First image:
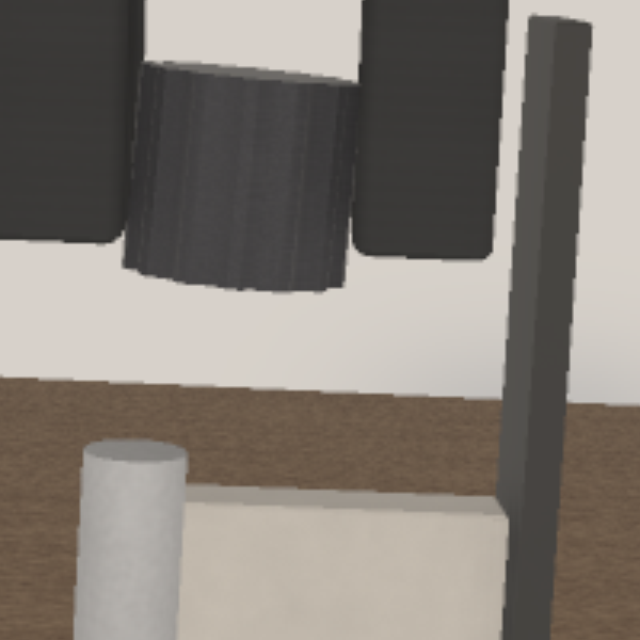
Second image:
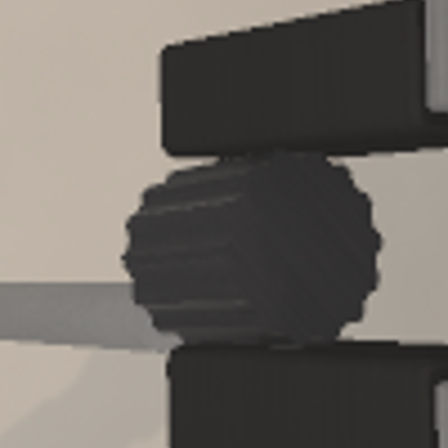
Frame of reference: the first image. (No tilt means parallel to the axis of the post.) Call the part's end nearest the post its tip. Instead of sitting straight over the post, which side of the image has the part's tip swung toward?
Left

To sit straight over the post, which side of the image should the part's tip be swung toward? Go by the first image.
Right

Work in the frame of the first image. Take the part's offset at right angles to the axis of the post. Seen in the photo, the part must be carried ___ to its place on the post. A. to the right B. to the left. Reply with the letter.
B

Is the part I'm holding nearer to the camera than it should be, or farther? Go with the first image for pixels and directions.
It's farther than it should be.

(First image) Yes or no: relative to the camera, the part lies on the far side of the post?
Yes

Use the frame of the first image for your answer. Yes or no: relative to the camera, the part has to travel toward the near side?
Yes
